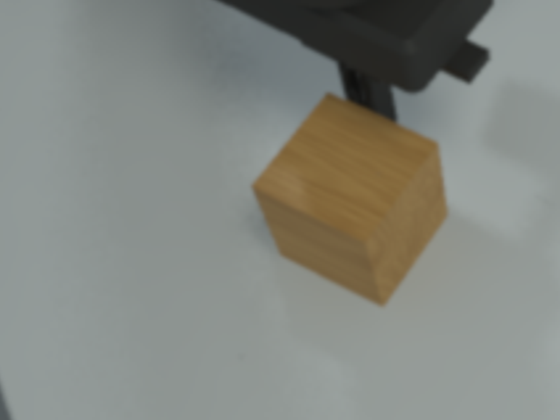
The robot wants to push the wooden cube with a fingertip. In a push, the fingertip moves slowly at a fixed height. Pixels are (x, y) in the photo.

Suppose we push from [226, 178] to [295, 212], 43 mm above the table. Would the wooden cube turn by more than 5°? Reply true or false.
true
